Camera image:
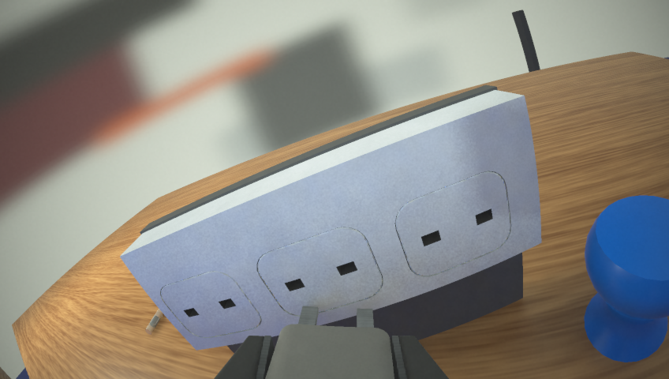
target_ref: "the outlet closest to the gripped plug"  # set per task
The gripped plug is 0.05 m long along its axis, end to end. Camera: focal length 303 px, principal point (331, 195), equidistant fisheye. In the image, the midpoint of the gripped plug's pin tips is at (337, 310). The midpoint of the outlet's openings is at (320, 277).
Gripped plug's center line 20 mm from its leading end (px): (334, 344)
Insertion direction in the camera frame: [0.01, -0.39, 0.92]
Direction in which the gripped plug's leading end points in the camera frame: [0.07, -0.29, 0.96]
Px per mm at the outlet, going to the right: 2.6
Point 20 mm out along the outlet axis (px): (317, 313)
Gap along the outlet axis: 3 mm
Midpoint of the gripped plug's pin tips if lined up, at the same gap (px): (320, 281)
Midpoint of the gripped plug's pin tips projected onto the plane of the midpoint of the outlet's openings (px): (337, 306)
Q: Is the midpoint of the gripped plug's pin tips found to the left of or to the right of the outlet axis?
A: Right
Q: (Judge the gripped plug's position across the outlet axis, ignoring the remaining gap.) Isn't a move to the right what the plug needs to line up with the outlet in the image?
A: No
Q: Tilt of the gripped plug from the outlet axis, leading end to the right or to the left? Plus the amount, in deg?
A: 4° right
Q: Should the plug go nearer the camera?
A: Yes
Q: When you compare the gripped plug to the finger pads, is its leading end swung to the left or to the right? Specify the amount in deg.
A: 4° right
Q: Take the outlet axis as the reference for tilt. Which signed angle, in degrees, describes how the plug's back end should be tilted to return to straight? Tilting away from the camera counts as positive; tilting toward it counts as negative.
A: +6°
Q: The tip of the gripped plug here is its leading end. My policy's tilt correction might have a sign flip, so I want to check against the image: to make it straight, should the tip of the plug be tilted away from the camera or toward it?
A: The tip should be tilted toward the camera.
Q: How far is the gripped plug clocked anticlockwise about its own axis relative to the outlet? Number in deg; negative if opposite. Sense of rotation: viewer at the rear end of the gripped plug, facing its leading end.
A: -23
